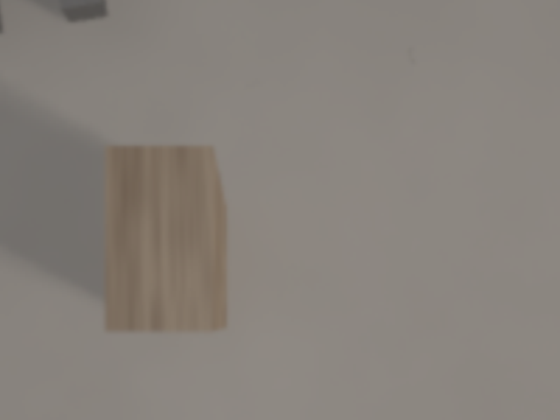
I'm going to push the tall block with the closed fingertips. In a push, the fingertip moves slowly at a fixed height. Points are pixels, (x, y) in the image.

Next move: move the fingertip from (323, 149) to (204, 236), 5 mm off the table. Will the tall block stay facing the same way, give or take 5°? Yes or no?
No
